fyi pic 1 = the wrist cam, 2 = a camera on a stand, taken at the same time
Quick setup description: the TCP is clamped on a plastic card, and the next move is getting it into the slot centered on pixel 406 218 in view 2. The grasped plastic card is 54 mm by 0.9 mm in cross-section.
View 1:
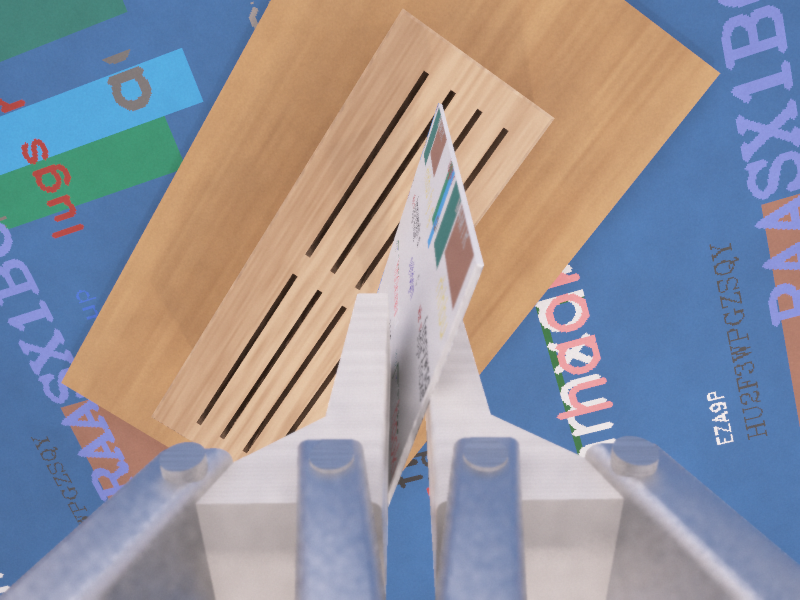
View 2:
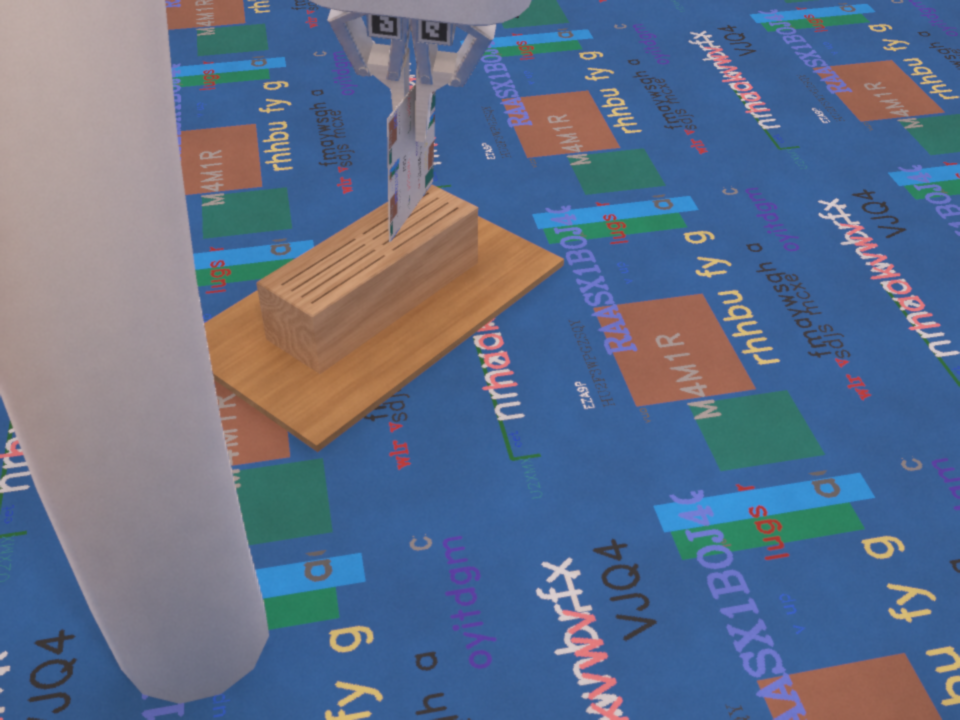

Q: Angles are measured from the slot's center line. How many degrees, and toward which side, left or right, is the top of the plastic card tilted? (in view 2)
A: 2 degrees, right
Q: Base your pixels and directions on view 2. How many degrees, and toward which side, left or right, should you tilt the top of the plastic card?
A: 2 degrees, left
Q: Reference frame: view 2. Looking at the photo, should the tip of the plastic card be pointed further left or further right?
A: It should be pointed further right.
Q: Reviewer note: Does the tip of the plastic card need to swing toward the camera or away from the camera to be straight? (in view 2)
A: The tip needs to swing 10° toward the camera.
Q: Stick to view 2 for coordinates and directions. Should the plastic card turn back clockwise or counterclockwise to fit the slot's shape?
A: clockwise
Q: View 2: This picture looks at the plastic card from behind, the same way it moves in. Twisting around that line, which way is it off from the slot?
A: Counterclockwise.
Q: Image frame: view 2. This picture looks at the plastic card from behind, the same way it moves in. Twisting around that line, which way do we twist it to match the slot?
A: Clockwise.
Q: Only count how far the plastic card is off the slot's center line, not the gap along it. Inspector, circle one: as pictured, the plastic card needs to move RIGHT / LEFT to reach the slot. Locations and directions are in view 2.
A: Left
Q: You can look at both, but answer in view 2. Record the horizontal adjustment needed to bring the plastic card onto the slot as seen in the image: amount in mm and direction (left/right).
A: 3.1 mm left
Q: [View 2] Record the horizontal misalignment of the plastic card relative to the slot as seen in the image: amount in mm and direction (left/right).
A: 3.1 mm right
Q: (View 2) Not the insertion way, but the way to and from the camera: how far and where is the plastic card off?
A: 5.8 mm too close to the camera
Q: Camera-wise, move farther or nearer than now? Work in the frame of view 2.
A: Farther
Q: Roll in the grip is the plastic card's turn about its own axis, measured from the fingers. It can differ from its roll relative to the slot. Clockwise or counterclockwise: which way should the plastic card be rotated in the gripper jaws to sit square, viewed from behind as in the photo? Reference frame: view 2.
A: Counterclockwise
